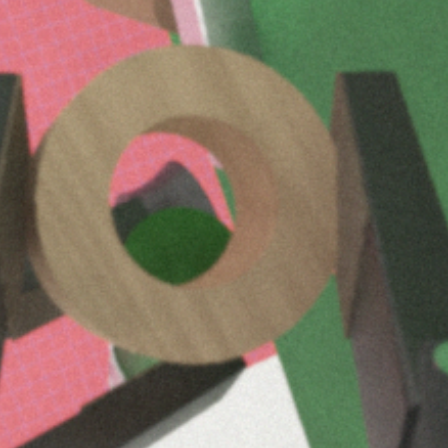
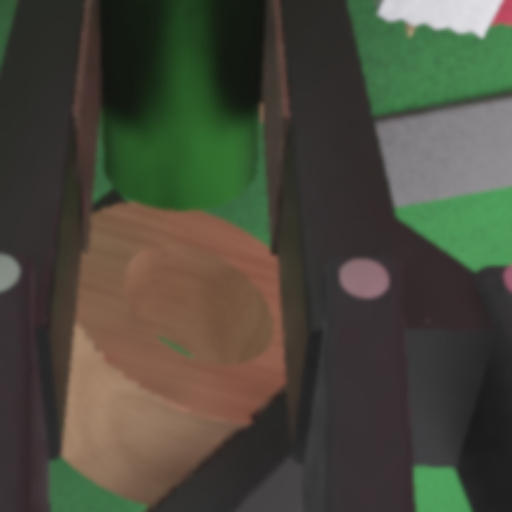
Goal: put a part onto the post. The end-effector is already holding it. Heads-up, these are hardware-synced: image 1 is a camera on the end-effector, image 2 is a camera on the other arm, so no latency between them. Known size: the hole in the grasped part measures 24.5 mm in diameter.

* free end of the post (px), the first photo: (183, 264)
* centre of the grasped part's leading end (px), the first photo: (161, 210)
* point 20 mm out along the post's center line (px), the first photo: (192, 223)
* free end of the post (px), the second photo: (180, 162)
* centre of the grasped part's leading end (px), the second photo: (200, 301)
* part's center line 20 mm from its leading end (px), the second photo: (152, 387)
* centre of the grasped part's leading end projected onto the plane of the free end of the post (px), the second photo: (203, 179)
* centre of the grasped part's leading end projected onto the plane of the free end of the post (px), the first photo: (155, 259)

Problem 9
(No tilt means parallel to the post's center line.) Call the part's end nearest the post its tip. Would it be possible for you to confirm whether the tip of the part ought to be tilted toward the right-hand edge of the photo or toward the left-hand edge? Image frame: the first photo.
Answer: It ought to be tilted toward the right-hand edge.

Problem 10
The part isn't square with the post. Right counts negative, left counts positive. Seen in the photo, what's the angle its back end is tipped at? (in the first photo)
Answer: -13°

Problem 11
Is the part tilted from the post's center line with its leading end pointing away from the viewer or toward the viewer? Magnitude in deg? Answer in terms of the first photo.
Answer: away, 17°

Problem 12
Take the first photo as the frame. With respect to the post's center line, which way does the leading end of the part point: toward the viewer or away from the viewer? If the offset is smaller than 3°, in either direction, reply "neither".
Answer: away

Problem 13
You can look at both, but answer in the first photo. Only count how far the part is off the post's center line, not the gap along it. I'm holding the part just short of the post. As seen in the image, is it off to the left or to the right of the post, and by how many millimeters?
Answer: To the left, 5.1 mm

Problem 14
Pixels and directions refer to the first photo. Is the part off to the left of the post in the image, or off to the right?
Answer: It's off to the left.
